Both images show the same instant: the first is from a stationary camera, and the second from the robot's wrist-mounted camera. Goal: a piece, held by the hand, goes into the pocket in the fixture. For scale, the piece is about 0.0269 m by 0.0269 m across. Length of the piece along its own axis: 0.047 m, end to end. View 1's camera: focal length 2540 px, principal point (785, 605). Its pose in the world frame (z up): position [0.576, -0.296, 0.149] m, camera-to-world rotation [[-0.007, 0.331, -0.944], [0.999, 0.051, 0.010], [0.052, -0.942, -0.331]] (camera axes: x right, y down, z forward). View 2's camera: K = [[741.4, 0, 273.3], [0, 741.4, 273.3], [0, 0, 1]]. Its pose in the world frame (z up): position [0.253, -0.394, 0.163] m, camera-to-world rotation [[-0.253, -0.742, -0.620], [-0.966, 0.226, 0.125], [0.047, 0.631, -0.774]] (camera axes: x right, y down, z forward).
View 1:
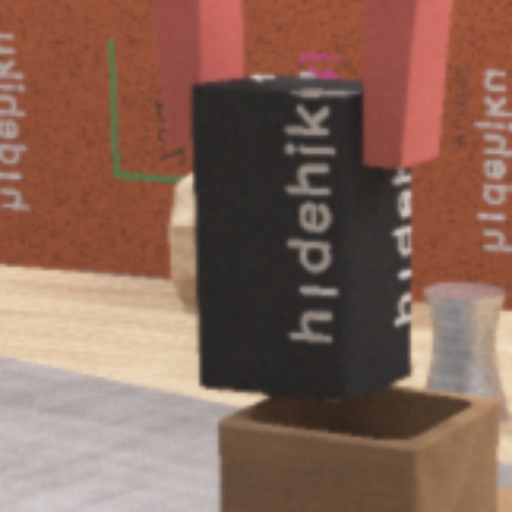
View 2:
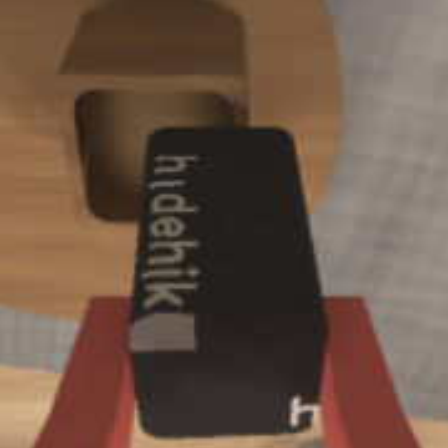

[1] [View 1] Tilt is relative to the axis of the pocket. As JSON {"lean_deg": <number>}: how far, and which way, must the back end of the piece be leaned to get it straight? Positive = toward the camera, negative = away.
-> {"lean_deg": 3}
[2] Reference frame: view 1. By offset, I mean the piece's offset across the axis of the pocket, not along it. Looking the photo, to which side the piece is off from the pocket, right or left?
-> Left
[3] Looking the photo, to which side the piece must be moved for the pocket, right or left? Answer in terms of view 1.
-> Right
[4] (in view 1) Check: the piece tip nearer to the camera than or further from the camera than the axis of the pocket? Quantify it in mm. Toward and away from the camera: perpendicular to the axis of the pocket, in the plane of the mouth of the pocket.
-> 9.6 mm further
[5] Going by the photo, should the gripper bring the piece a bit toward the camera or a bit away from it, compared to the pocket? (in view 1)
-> A bit toward the camera, 9.6 mm.
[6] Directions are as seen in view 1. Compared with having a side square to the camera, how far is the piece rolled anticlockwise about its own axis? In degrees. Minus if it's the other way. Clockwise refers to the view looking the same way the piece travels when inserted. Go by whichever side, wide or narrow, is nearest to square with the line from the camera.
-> -28
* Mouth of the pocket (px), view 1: (362, 410)
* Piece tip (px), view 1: (307, 380)
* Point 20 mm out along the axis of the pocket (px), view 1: (361, 286)
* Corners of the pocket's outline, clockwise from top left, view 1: (236, 419), (321, 379), (481, 400), (405, 443)
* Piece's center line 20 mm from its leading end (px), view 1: (305, 256)
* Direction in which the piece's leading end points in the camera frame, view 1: [-0.04, 0.96, 0.28]
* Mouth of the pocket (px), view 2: (157, 160)
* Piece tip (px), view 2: (221, 188)
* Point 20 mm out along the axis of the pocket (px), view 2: (148, 222)
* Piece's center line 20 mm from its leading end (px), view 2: (224, 257)
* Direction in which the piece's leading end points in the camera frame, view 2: [-0.08, -0.67, 0.74]
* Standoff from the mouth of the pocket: 2.3 mm
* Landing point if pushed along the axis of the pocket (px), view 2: (221, 182)
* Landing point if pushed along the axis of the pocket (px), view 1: (307, 394)
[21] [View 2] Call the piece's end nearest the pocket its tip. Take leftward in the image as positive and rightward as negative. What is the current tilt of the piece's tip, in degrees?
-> 2°
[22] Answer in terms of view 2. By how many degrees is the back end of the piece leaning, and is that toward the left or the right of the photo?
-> 2°, toward the right.
